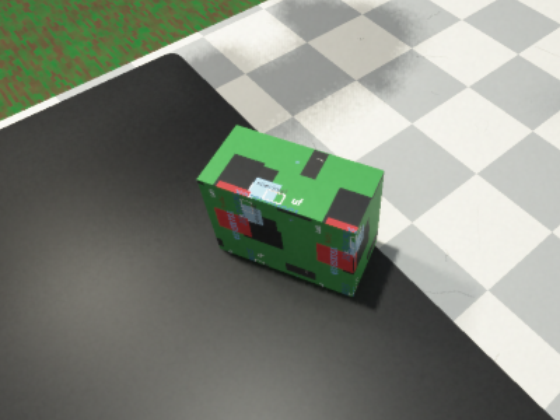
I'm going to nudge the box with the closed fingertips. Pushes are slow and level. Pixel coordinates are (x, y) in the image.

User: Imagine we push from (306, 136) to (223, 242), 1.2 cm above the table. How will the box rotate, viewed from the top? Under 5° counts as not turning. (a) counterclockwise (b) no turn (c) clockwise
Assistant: a

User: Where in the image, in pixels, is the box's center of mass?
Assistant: (295, 212)
